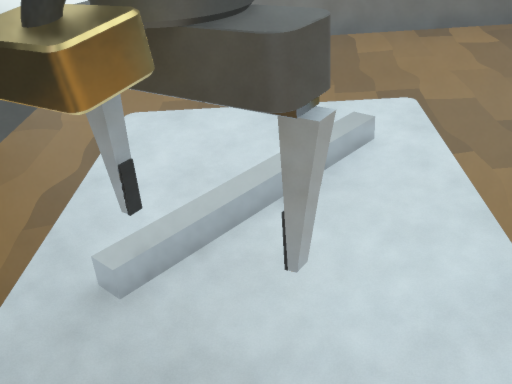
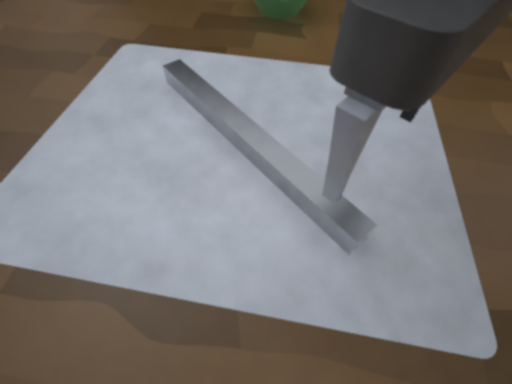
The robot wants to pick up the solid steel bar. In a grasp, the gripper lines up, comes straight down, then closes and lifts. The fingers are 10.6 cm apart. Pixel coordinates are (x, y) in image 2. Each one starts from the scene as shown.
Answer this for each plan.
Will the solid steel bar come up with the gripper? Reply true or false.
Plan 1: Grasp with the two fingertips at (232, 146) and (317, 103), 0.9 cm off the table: true
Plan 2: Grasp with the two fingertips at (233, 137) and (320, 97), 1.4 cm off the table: true
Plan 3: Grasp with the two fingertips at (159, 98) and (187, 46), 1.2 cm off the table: false
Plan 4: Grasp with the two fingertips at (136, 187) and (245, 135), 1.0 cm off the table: false
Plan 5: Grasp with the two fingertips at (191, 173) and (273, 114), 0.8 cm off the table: true
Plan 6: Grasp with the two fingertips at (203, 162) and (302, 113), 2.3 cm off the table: false
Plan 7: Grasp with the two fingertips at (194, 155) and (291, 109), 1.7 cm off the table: true
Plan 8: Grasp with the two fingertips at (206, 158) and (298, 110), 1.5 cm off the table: true
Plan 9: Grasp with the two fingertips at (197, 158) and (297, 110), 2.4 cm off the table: false
